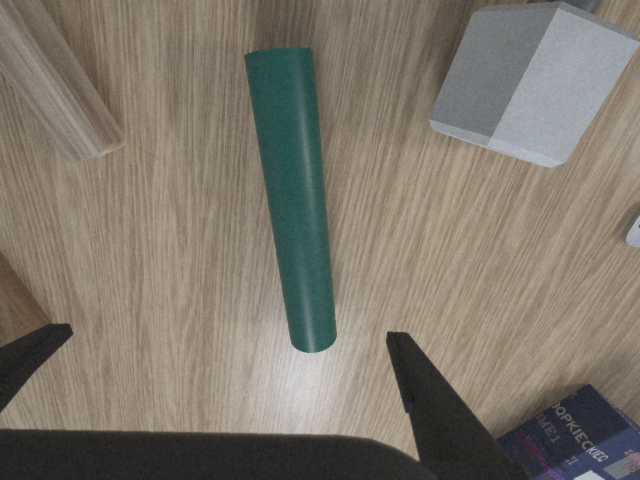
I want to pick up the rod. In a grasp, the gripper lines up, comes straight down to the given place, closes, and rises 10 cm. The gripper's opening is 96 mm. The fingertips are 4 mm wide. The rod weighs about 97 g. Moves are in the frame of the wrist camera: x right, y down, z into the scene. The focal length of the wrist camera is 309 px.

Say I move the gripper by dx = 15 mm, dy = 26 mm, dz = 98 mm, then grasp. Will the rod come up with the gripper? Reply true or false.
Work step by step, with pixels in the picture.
Open fingertips: (222, 325) and (376, 329)
Their height above the table: 16 mm
Way in: clear.
The fingers overlap it by 14 mm from their tips.
Width at the pads: 29 mm
Once gripped, the pads press on it about 5° from head-on.
Weight: about 97 g
Center of mass: (299, 222), 70 mm horizontally from the middle of where it's gripped
The pads can hold that.
Answer: true

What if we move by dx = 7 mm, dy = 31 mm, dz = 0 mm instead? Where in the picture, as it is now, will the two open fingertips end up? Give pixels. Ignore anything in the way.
(97, 427) and (408, 433)

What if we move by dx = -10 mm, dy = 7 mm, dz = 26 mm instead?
(101, 326) and (347, 332)

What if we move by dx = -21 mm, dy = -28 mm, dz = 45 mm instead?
(105, 238) and (319, 244)

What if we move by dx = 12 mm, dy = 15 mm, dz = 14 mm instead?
(138, 360) and (412, 366)
